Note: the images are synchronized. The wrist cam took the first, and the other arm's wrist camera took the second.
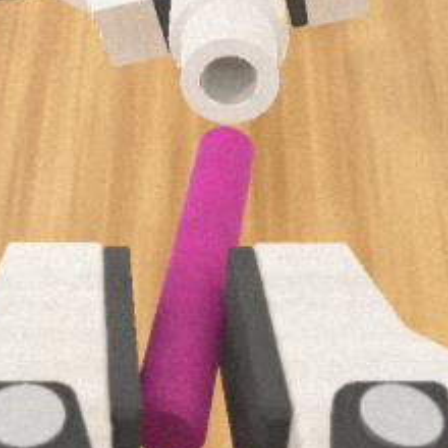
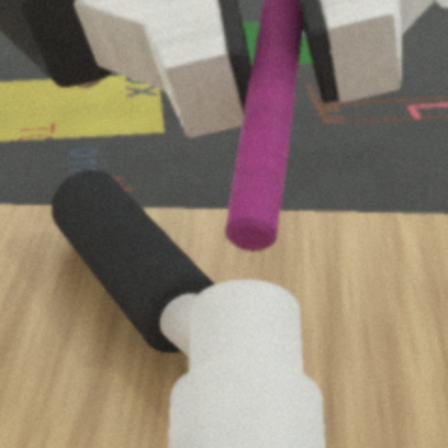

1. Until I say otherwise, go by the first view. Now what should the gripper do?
Swing the gripped cylinder's tail end 7 degrees to the right, pivoting on its leading end. Move the gripped cylinder 1.4 mm nearer to the camera. Then push it straight in.
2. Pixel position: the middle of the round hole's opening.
(229, 81)
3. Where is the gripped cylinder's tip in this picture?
(227, 147)
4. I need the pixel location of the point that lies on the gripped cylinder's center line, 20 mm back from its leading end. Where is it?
(197, 285)
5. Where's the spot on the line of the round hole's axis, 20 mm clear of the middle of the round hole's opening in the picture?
(233, 200)
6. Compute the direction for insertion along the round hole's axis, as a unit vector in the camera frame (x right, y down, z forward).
[0.10, -0.45, 0.89]
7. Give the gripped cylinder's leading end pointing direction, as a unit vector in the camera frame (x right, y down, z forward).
[0.22, -0.43, 0.87]
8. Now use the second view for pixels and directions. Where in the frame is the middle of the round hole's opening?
(245, 311)
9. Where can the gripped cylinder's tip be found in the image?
(250, 239)
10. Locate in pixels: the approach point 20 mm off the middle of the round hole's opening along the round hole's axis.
(244, 154)
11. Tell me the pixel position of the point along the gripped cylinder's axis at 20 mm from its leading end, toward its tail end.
(270, 96)
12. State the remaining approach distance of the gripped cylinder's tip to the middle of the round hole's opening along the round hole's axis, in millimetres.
9.7 mm
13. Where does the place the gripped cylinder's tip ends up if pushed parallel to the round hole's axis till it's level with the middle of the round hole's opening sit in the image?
(250, 320)
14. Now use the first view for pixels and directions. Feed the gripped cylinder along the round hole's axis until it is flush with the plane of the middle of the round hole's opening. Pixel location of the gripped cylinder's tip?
(225, 94)
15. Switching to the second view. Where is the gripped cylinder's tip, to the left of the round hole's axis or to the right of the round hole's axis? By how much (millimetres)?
Right, 0.5 mm
